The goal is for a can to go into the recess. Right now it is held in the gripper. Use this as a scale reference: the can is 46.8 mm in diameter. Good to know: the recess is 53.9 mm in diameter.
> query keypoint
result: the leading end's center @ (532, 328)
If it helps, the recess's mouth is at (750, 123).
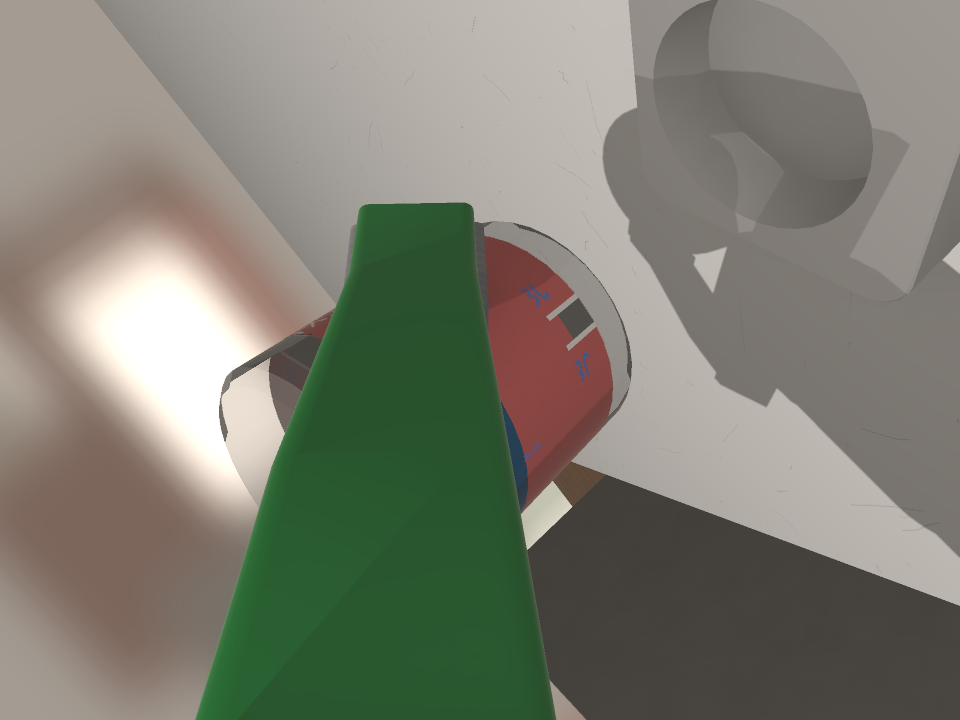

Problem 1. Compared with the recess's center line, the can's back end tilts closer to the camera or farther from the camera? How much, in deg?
23° closer
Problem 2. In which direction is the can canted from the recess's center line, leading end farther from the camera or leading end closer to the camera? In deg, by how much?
23° farther
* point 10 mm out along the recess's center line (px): (719, 150)
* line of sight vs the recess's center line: 49°
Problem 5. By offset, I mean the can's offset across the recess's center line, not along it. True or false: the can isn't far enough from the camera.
False
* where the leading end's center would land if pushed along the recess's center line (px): (744, 146)
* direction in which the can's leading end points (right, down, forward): [0.63, -0.50, 0.60]
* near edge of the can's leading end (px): (595, 277)
